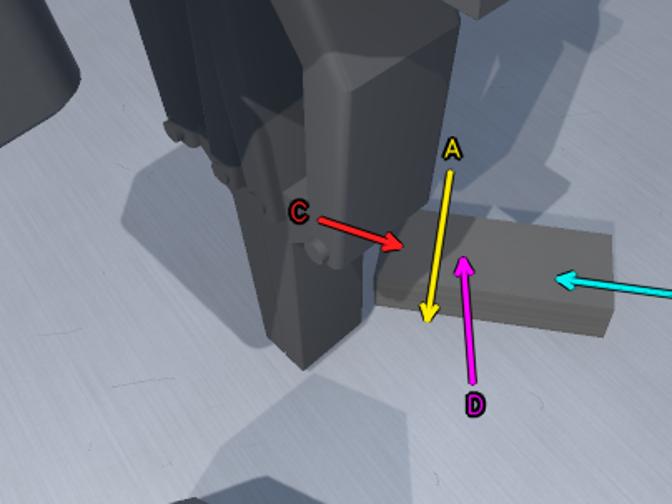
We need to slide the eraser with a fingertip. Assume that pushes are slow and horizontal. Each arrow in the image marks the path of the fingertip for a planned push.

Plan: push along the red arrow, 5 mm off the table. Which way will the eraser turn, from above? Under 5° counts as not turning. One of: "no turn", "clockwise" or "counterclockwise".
no turn
